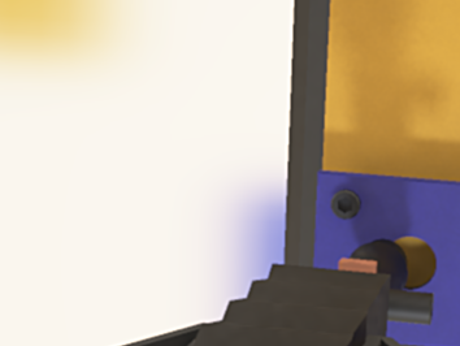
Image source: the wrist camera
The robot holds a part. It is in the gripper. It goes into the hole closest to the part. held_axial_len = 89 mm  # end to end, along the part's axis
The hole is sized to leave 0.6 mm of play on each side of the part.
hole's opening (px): (409, 263)
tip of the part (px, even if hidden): (383, 261)
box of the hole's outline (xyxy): [382, 236, 436, 289]
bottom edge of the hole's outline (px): (410, 289)
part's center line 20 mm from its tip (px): (365, 290)
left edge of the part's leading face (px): (361, 261)
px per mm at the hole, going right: 5.4
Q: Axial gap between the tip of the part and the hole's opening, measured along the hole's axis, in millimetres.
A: Unclear when looking along the axis: roughly 0 to 16 mm. A side view would help.
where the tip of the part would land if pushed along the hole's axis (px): (384, 261)
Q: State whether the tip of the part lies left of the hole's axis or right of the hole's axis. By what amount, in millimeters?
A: 4.8 mm left
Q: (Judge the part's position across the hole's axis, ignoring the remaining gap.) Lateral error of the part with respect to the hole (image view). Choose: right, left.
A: Left
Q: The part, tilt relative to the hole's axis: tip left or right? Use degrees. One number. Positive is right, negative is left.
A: 3
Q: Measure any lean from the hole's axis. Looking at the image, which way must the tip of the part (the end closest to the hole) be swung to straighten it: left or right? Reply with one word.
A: left
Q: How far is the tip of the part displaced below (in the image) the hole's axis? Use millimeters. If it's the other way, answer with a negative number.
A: -0.4
